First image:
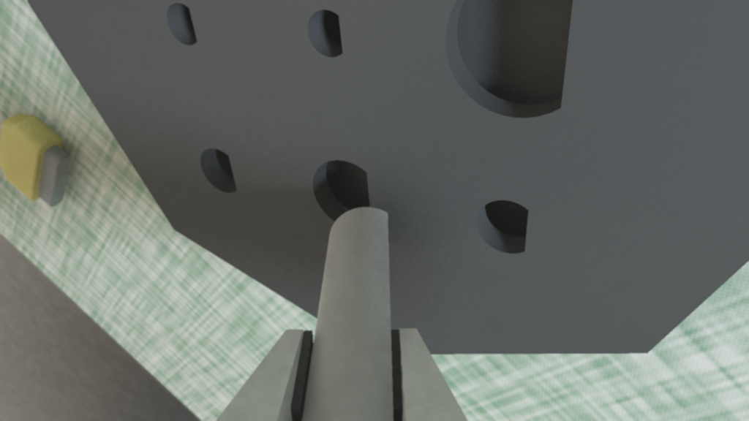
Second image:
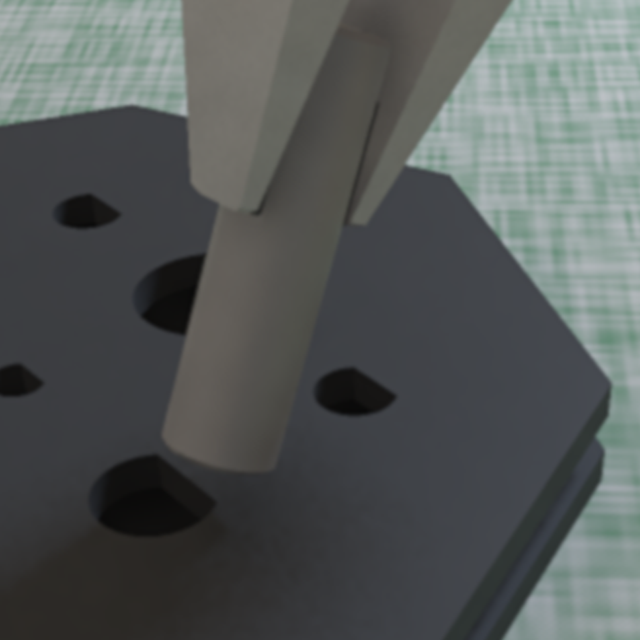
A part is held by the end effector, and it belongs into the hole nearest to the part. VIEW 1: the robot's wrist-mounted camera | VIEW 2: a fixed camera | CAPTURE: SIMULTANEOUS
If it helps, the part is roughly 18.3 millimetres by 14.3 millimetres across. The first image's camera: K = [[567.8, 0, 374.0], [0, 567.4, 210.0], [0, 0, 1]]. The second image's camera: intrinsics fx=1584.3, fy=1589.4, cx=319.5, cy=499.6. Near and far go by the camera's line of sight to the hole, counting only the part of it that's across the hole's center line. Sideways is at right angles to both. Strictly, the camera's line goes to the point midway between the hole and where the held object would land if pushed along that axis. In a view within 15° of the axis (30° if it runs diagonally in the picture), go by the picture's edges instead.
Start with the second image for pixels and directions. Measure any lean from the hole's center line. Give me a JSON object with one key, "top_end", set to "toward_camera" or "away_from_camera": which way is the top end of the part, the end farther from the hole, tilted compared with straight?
{"top_end": "away_from_camera"}
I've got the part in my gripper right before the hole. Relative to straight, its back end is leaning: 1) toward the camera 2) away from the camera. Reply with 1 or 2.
2
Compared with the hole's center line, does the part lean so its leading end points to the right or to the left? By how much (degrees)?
Left, 19.4°
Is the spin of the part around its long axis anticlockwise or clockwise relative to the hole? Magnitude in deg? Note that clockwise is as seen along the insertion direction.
Clockwise, 2.4°
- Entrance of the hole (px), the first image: (347, 196)
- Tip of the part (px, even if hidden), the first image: (366, 237)
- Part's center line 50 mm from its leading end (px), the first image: (361, 391)
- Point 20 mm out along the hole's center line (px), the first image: (305, 239)
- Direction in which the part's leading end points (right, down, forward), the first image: [0.01, -0.48, 0.88]
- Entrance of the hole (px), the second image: (154, 494)
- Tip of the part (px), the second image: (218, 454)
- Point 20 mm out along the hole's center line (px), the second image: (141, 389)
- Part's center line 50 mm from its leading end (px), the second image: (303, 133)
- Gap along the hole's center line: 7 mm
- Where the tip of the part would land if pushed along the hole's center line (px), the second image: (221, 490)
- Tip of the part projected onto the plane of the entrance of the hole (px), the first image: (379, 222)
